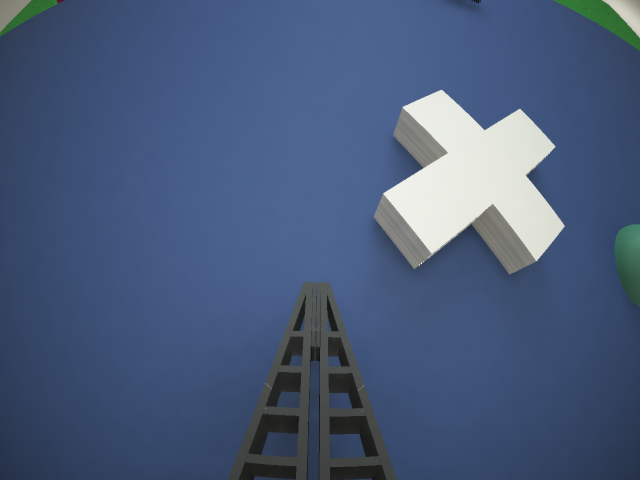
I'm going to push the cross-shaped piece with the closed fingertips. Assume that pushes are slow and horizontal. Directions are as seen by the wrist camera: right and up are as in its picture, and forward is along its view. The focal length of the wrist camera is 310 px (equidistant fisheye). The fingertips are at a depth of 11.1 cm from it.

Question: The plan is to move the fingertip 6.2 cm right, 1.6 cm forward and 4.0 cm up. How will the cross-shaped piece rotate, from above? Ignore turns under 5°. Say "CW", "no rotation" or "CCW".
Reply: no rotation

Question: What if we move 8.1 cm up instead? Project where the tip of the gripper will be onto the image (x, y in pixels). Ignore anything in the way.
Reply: [316, 80]

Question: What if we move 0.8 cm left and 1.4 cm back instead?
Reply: [292, 296]
